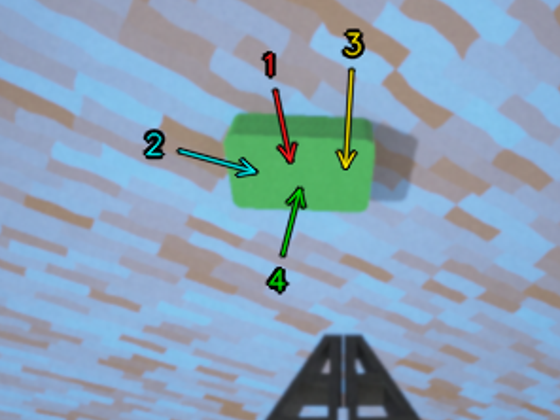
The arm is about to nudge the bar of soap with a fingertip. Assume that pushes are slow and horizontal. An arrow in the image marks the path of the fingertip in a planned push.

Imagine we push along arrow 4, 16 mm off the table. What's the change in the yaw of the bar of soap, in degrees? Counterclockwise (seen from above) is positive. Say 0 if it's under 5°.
0
